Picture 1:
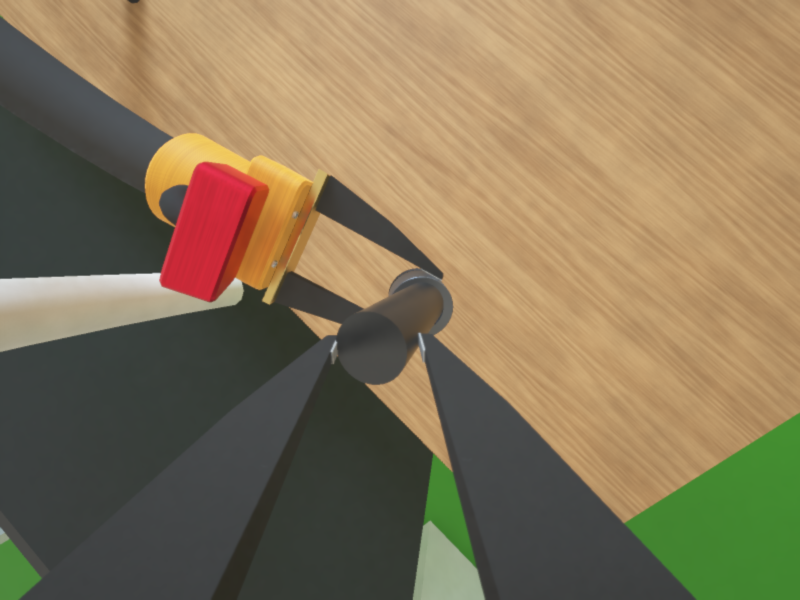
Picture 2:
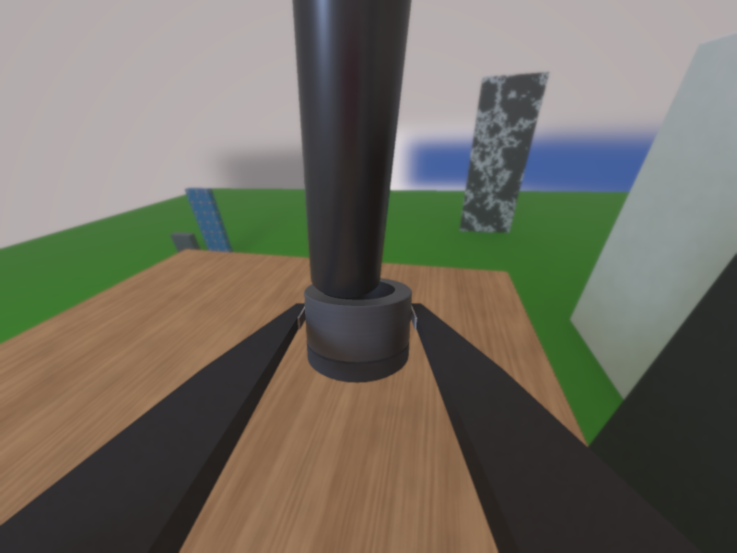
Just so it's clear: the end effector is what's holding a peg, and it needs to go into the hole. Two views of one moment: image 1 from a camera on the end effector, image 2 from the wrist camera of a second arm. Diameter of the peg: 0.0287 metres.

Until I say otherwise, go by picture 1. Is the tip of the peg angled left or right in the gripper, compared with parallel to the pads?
right

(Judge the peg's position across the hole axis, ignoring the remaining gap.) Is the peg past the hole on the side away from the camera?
No

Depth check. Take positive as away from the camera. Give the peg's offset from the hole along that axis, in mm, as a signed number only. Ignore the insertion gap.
-5

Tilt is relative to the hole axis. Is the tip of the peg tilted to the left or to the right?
The tip is tilted to the right.

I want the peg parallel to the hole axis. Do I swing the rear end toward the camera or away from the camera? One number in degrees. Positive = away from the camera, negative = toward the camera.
13

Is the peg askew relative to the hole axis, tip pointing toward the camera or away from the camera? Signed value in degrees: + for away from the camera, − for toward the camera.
13

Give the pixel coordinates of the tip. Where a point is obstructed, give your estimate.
[422, 303]

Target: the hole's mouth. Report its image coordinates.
[420, 308]

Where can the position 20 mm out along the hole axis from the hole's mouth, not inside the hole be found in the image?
[424, 319]

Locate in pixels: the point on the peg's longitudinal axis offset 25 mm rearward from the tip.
[412, 311]

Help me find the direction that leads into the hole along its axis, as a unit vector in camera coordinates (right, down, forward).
[-0.04, -0.30, 0.95]

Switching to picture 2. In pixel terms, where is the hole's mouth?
[358, 288]

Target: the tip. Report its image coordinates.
[345, 276]

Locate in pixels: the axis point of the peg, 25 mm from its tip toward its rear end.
[347, 218]

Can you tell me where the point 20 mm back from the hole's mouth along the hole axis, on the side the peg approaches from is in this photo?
[358, 241]

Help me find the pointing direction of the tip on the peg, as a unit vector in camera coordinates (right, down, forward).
[-0.07, 0.83, 0.55]

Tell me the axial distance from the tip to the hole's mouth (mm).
6

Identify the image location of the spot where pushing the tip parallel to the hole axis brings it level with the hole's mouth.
[346, 289]

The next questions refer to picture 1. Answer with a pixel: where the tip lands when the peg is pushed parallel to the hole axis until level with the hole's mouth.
[421, 300]

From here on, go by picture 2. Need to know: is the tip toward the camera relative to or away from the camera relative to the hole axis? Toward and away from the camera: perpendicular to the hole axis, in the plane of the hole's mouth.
toward

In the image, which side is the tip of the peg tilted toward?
Left

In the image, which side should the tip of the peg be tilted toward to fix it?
Right
